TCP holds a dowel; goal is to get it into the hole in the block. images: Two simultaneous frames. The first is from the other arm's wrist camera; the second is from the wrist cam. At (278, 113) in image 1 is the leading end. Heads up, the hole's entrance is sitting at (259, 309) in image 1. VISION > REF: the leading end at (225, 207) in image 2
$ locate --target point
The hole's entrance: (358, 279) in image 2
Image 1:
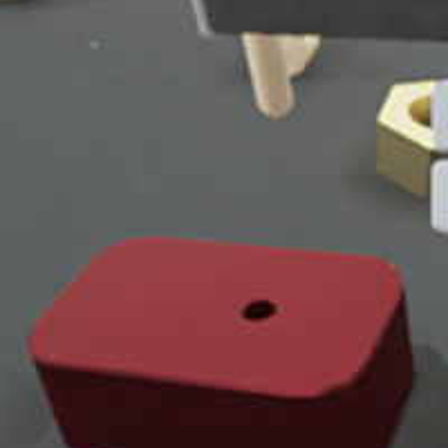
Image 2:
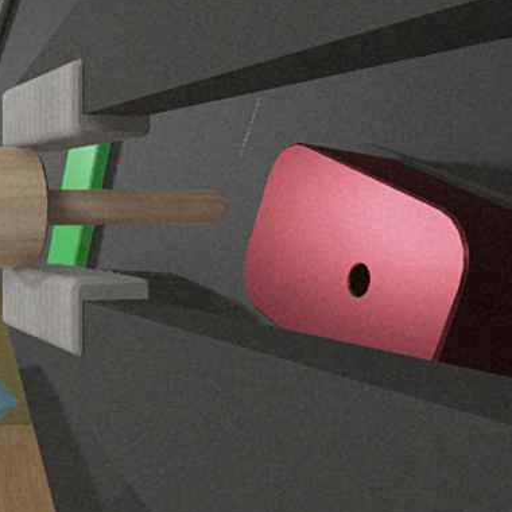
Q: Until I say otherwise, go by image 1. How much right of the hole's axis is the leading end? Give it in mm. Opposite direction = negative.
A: 8
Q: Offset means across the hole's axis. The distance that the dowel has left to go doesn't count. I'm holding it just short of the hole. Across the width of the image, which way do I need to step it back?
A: To the left.
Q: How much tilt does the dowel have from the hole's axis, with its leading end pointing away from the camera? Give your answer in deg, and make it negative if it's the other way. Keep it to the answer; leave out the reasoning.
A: 7
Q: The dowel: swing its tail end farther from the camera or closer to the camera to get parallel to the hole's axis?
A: farther
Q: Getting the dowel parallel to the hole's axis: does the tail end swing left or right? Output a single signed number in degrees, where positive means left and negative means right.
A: -1
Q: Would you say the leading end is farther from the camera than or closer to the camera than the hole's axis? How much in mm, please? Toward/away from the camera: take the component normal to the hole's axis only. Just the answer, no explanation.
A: farther, 6 mm
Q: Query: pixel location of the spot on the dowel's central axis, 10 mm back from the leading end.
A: (266, 54)
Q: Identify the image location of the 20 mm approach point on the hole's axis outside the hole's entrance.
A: (234, 198)
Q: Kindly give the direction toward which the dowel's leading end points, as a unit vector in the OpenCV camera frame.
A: [0.07, 0.78, 0.62]
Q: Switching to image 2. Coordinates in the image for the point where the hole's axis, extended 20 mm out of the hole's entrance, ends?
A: (246, 265)
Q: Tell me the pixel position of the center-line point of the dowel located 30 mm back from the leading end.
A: (21, 207)
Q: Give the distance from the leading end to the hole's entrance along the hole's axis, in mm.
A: 29 mm
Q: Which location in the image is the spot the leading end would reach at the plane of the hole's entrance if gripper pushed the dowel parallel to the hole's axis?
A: (394, 232)
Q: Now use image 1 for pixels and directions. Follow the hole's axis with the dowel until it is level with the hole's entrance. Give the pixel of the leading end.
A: (308, 273)
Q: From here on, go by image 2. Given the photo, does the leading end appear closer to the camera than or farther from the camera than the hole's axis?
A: closer
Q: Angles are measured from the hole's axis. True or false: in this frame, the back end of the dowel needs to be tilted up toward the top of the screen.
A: True
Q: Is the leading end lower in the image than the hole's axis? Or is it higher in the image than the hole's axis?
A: higher
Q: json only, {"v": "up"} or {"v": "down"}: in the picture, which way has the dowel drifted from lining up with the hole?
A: {"v": "up"}
